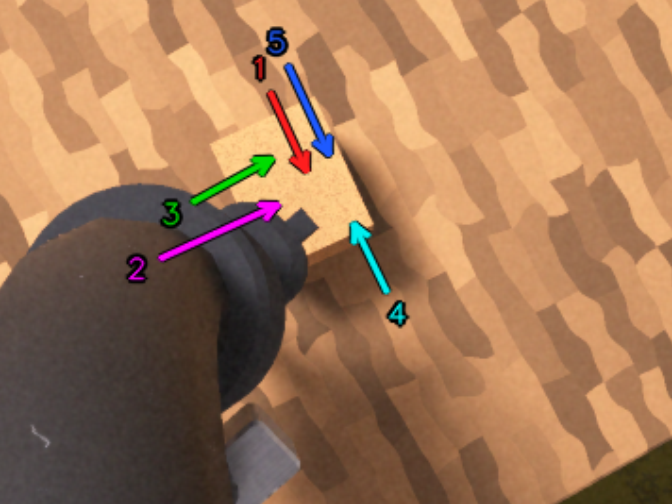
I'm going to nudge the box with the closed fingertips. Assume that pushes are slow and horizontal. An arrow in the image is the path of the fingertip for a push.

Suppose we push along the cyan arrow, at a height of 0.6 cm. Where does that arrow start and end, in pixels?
From [386, 290] to [354, 224]

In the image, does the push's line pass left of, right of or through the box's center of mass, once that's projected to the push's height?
Right of it

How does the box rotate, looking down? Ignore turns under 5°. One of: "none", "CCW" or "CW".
CCW
